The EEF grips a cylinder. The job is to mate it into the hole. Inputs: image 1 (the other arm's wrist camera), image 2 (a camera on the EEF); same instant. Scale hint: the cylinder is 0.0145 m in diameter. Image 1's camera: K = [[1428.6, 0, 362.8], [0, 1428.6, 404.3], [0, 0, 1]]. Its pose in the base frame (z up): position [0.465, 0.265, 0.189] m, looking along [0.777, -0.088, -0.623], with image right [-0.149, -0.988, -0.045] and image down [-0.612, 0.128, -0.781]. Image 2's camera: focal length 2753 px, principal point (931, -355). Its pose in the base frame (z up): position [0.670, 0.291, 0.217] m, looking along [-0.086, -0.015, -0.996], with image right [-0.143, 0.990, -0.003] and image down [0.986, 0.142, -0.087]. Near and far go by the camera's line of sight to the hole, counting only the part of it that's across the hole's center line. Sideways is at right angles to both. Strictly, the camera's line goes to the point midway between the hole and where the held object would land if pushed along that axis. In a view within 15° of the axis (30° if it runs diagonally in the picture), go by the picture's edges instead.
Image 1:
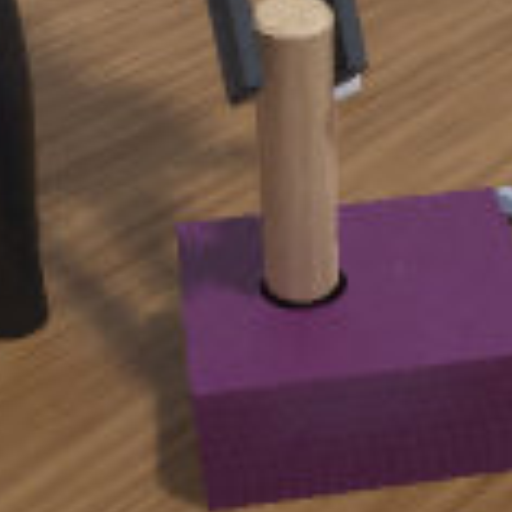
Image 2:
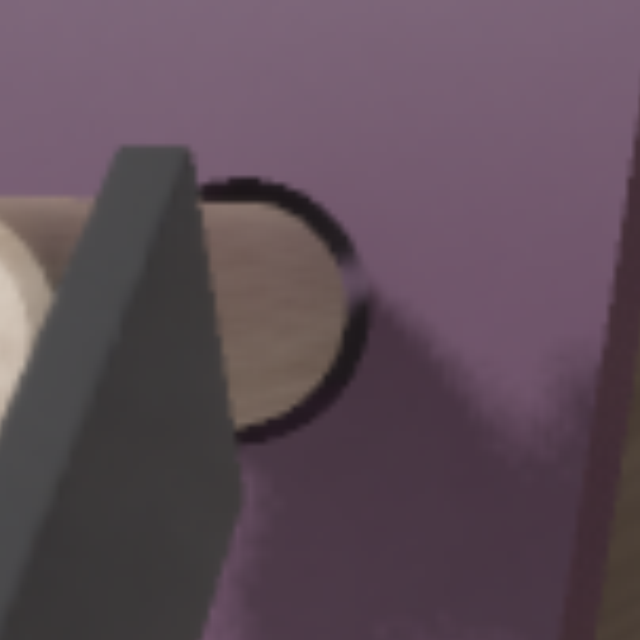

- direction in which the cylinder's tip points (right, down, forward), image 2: [0.01, 0.20, 0.98]
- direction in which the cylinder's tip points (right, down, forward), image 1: [0.00, 0.71, 0.71]
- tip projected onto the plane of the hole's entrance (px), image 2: (243, 310)
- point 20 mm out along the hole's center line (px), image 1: (296, 198)
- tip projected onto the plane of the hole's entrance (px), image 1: (302, 285)
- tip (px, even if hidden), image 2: (240, 312)
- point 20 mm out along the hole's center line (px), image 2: (154, 362)
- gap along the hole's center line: 0.9 mm
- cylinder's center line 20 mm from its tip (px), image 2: (153, 323)
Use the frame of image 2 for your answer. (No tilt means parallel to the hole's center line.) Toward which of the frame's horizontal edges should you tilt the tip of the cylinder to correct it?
Toward the top edge
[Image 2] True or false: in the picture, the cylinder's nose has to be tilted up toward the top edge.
True
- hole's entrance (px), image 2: (239, 311)
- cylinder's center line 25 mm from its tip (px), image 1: (298, 180)
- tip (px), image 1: (302, 281)
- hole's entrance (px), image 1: (303, 285)
